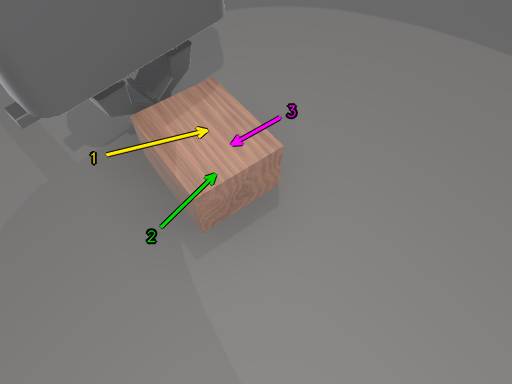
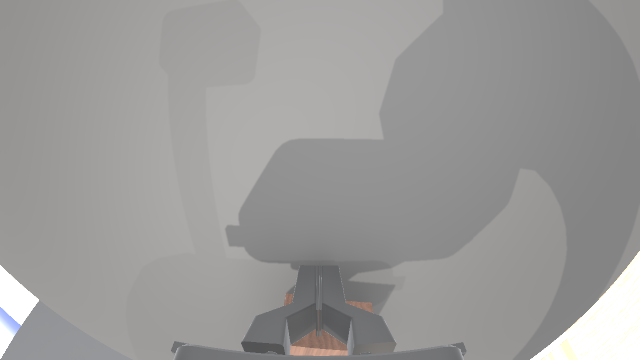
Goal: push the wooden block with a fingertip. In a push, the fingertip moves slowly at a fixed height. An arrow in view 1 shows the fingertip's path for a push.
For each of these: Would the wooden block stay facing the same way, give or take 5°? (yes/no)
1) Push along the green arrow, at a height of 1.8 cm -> no
